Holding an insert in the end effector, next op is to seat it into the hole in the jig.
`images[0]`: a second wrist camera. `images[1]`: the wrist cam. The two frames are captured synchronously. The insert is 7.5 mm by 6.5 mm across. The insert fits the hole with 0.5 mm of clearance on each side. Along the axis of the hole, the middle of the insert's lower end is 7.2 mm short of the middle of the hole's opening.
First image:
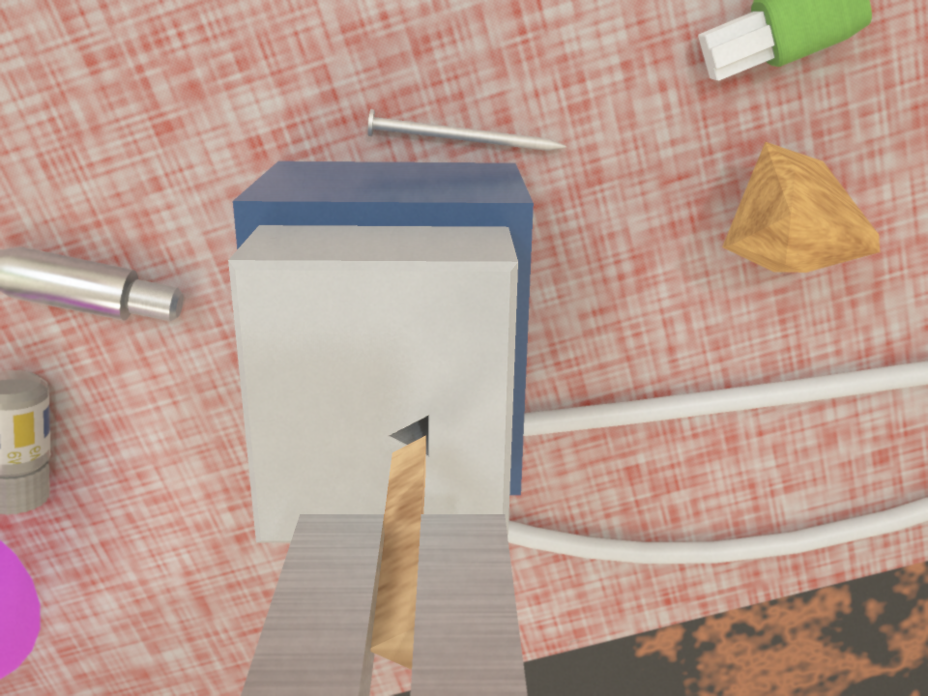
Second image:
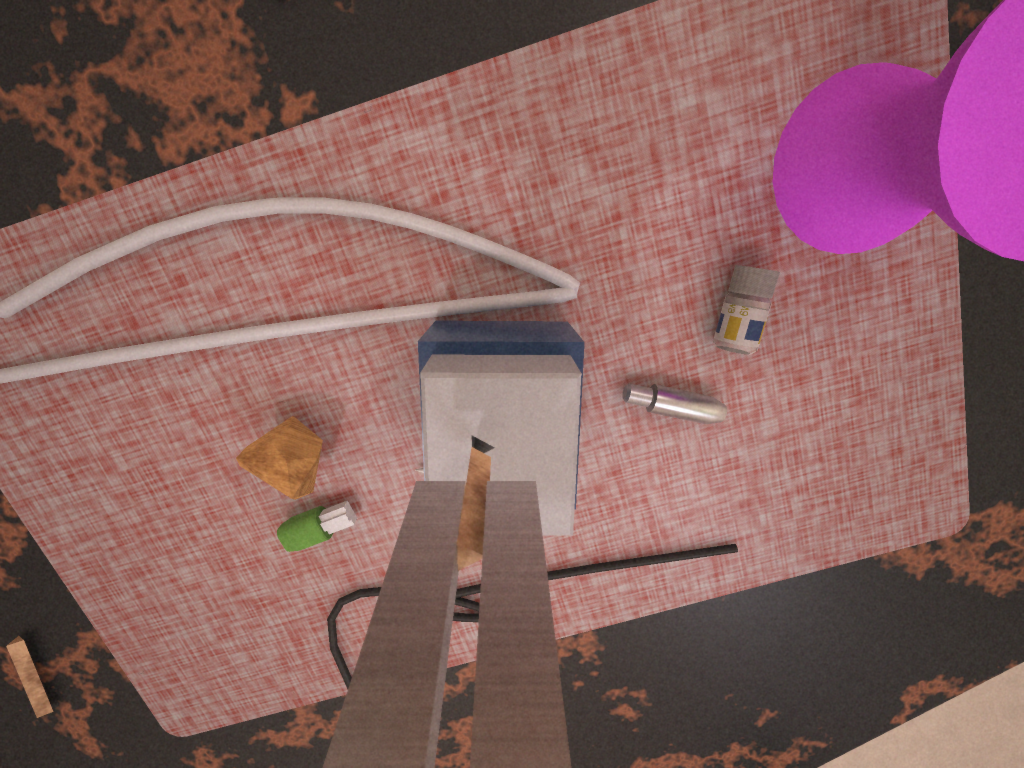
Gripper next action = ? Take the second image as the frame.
It's lined up and straight, so guide it straight in.
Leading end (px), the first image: [414, 452]
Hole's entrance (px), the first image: [415, 436]
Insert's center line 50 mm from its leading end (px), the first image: [400, 630]
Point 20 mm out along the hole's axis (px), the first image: [411, 488]
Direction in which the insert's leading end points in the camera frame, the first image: [-0.02, -0.37, 0.93]
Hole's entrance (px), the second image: [479, 447]
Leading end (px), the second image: [478, 457]
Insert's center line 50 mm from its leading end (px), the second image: [468, 547]
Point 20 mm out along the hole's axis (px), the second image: [476, 474]
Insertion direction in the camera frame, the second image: [-0.02, -0.28, 0.96]
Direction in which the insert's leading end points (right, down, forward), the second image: [-0.02, -0.28, 0.96]
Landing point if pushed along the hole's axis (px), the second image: [479, 448]
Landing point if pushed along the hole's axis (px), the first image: [416, 435]

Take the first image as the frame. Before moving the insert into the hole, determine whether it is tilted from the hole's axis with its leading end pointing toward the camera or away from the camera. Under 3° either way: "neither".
neither

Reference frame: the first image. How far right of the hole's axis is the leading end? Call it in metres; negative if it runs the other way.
+0.0001

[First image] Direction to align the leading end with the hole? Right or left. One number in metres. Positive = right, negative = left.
-0.0001
